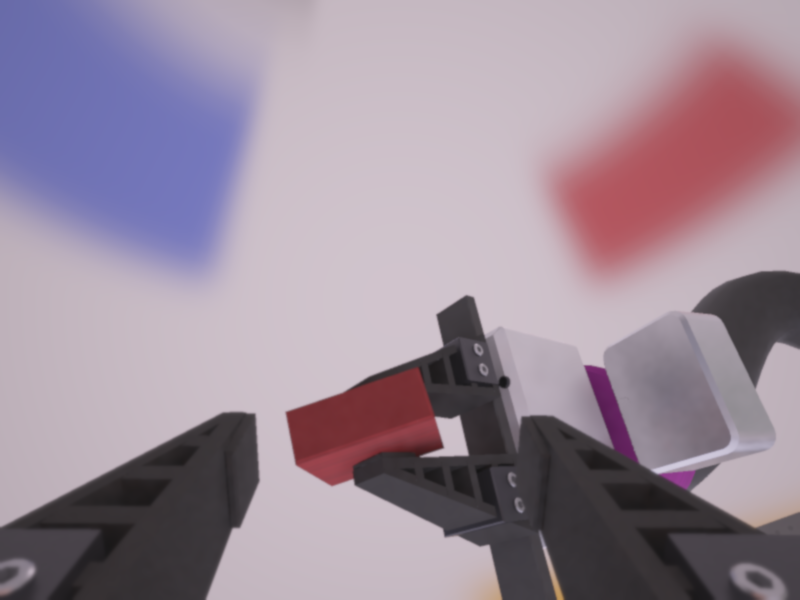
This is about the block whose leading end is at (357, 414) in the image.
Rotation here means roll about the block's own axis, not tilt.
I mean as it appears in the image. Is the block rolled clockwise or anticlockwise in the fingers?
anticlockwise

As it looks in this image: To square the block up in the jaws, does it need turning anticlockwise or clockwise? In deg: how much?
clockwise, 7°

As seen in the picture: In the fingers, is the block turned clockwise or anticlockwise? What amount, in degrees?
anticlockwise, 7°

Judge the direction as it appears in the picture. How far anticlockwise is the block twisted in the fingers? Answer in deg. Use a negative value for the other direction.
7
